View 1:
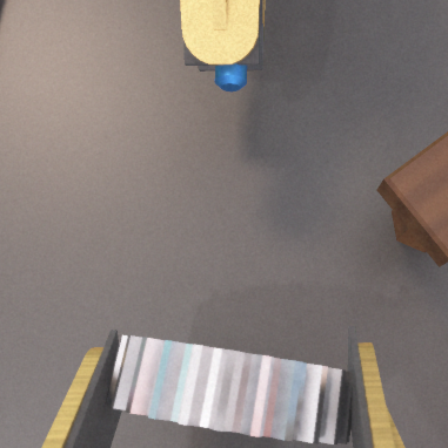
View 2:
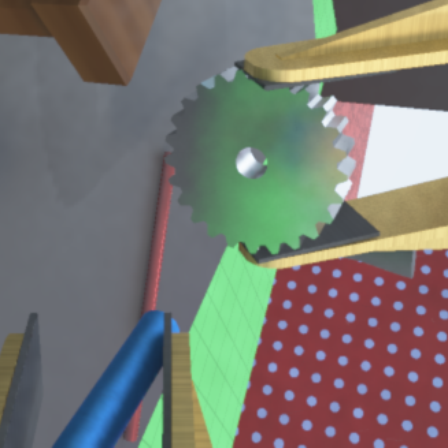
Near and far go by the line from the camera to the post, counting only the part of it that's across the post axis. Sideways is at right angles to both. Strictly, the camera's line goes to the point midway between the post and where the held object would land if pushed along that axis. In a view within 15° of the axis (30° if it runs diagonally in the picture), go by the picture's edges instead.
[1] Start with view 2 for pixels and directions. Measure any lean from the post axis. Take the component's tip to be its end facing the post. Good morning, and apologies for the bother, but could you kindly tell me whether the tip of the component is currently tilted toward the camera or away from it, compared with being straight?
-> Toward

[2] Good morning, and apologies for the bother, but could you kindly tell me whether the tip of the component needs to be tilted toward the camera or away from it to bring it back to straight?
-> Away

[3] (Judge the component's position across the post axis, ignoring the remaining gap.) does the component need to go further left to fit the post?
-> no

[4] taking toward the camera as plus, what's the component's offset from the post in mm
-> +2.0 mm
